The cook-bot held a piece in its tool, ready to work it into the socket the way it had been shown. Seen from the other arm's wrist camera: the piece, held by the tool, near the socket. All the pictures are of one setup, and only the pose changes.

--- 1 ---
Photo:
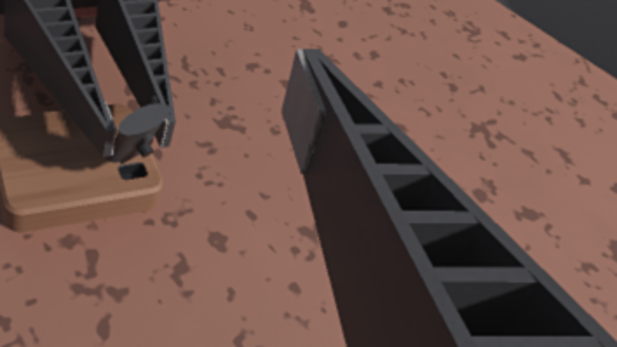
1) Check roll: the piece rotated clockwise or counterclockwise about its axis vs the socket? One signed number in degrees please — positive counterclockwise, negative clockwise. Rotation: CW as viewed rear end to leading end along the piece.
18.3
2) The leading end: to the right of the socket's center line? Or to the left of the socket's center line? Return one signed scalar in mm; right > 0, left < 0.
-4.0
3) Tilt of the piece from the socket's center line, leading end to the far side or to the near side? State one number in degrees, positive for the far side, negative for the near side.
14.4
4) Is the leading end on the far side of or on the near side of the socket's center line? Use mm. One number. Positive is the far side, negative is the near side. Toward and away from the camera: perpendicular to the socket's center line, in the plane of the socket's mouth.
-2.3

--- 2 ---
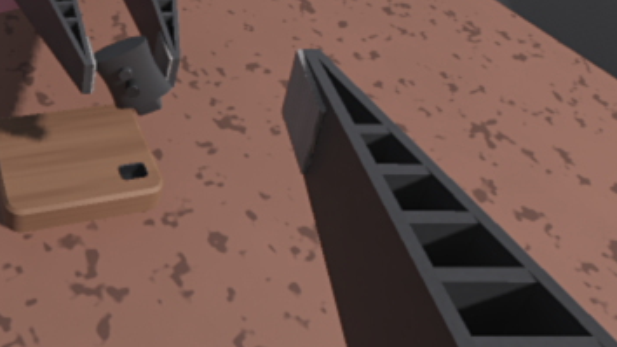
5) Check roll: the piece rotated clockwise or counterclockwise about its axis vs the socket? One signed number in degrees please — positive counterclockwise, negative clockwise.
-16.2
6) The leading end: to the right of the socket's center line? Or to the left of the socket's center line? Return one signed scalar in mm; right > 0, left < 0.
1.3
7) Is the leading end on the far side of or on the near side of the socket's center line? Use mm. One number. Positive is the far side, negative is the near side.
-3.6

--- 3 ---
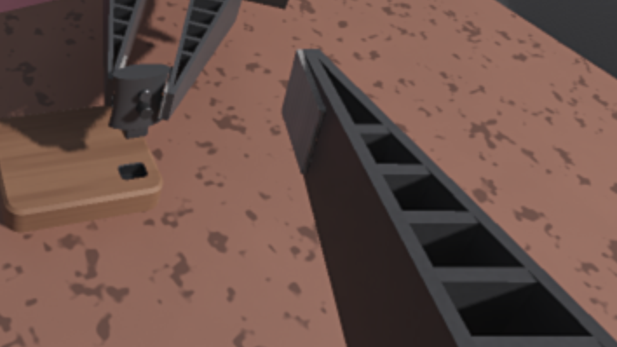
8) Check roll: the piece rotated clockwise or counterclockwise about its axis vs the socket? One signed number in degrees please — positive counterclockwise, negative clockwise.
1.6
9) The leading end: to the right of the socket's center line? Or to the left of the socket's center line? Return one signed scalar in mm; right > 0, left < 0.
-2.6
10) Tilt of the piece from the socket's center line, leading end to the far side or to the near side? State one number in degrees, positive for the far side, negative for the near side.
-5.9

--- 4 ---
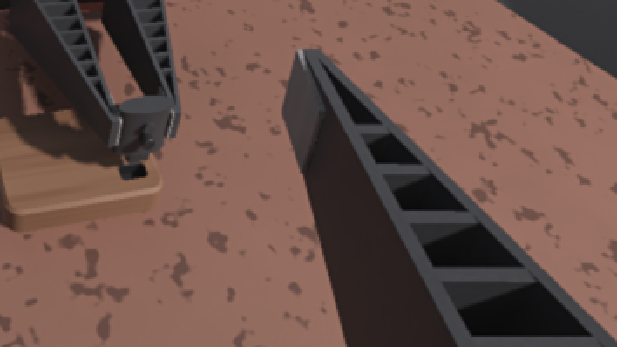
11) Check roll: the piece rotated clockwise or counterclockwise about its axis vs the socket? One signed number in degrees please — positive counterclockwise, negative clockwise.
0.0
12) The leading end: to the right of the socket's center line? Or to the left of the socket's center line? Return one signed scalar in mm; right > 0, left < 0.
0.0
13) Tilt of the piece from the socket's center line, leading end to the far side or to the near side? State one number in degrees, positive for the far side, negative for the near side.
0.0
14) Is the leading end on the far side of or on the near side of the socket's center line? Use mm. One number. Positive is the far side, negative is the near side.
0.0

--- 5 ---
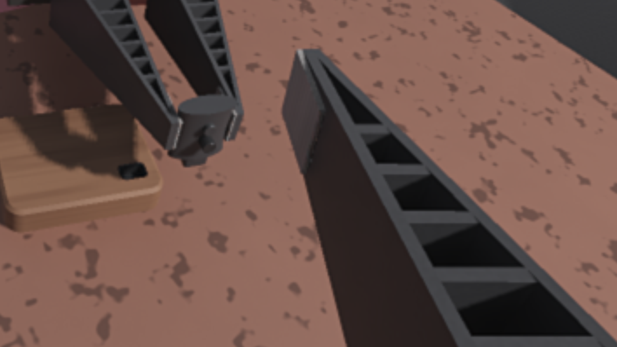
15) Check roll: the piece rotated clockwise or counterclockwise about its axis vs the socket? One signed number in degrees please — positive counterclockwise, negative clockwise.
0.0
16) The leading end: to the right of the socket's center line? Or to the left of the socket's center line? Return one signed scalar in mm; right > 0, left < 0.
21.9
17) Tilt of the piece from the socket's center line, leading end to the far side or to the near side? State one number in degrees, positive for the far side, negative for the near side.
0.0
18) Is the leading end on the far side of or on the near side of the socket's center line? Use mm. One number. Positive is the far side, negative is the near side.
-7.1

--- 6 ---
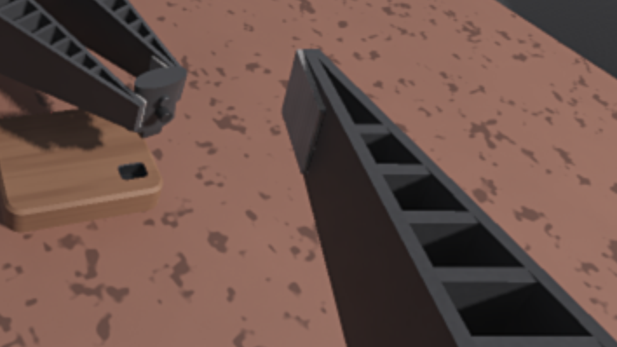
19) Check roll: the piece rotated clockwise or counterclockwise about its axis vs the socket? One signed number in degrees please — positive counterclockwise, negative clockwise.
11.6
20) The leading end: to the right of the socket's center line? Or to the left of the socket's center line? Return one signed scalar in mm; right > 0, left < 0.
2.5
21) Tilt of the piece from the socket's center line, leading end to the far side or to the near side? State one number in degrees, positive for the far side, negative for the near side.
1.4
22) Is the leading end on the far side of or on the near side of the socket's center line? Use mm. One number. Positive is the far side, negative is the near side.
3.4
